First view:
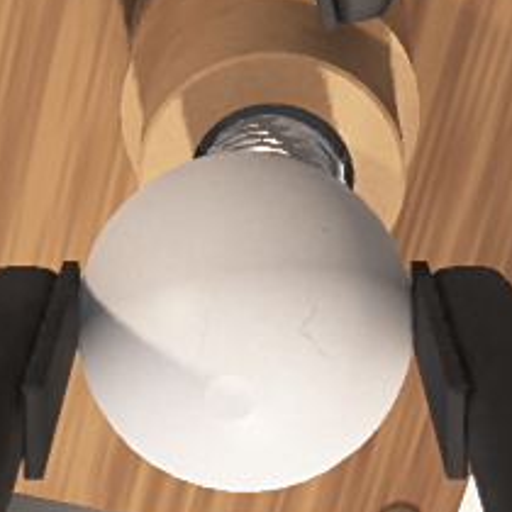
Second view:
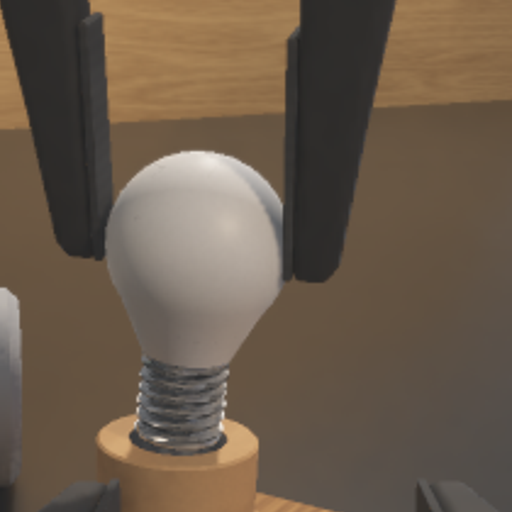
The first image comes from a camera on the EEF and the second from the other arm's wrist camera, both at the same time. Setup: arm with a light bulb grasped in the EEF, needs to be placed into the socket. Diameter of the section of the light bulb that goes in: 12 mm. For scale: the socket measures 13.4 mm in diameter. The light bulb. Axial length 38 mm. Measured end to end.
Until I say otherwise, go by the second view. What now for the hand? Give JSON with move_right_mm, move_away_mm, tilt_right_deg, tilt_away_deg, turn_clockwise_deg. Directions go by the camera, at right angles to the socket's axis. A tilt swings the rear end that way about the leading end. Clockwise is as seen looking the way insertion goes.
{"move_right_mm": 0.1, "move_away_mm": 0.2, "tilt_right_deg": -4, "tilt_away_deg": 4, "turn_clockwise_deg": 0}
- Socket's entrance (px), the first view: [272, 178]
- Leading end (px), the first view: [272, 179]
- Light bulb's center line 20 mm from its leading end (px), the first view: [252, 282]
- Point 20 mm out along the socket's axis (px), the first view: [275, 294]
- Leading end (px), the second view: [177, 433]
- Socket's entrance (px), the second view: [178, 437]
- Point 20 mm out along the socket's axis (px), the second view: [183, 293]
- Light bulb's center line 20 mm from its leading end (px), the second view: [193, 293]
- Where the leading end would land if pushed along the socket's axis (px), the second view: [177, 438]
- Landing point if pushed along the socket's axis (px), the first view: [272, 176]
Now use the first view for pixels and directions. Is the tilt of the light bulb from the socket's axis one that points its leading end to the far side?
Yes
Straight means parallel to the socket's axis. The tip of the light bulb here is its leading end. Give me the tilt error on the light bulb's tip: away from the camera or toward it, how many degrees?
Away from the camera, 3°
